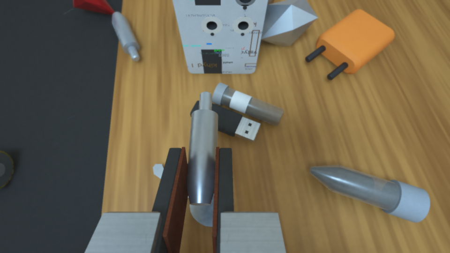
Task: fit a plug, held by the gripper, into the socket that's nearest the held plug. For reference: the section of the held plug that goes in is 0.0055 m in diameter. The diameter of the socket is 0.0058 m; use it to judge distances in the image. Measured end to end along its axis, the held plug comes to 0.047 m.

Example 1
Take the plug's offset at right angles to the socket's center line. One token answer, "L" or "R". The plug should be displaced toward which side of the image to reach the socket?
R
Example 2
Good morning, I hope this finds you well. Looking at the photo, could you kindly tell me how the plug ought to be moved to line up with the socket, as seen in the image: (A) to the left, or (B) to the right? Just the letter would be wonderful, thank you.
B
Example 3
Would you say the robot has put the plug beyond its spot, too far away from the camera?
No
